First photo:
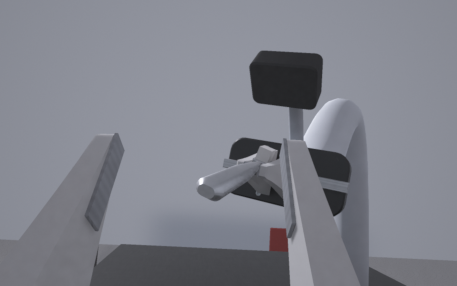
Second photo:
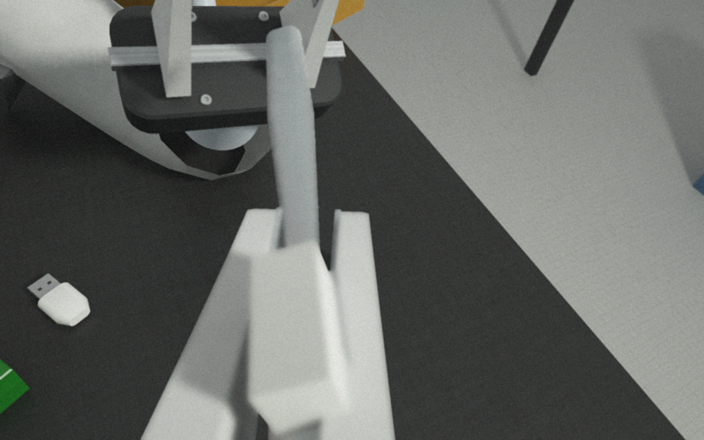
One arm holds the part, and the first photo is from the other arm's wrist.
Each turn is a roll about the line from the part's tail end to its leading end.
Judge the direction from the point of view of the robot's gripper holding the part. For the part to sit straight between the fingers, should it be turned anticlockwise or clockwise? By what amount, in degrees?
Clockwise, 14°

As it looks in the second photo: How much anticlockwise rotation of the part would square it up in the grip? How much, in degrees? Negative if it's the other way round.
-14

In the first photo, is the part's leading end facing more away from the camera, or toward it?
Toward

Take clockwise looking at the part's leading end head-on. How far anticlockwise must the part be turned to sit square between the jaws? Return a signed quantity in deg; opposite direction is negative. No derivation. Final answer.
14

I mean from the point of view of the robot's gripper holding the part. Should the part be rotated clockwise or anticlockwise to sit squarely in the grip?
Clockwise
